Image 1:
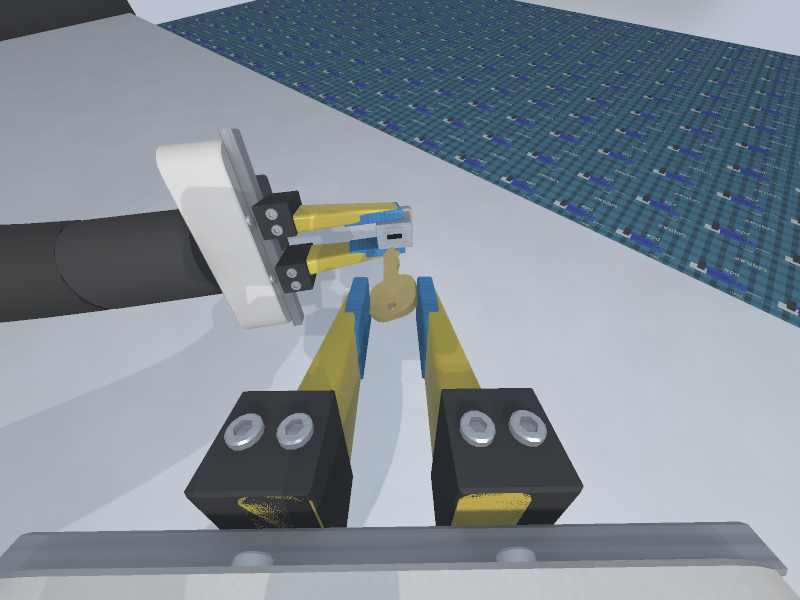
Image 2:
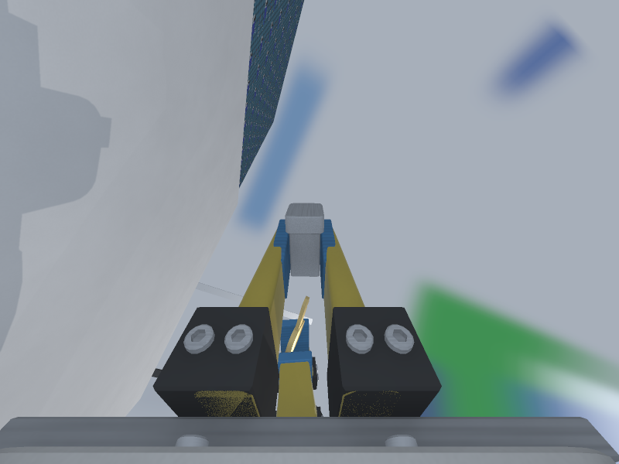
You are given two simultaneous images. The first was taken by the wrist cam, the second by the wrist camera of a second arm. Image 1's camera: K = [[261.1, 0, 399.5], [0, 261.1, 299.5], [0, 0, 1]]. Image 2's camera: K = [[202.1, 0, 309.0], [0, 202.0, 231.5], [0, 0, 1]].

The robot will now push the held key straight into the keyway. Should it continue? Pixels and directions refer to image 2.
Not yet. Swing the held key's back end 14° right, pivoting on its tip. Turn it 19° clockwise, as seen from its back end. Shift the held key 0.9 mm left and 1.0 mm away from the camera. Then push it straight in.
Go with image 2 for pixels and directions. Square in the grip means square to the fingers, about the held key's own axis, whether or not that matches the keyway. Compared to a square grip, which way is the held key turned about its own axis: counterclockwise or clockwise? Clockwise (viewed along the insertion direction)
counterclockwise
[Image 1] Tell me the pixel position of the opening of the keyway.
[394, 236]
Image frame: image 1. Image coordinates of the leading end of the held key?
[391, 249]
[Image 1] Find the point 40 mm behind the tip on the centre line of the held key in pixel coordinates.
[393, 310]
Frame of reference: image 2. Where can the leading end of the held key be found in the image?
[307, 297]
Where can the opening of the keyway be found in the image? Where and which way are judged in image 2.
[305, 266]
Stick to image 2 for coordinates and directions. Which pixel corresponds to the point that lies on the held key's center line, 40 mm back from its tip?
[292, 345]
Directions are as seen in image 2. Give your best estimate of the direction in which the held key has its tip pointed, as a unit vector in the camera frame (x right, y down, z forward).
[0.24, -0.89, -0.38]
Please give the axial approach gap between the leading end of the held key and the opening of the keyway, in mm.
20.7 mm
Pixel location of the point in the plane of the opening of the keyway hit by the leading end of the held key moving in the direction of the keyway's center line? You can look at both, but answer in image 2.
[307, 267]
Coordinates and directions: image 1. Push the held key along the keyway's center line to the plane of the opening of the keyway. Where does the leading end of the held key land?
[392, 235]
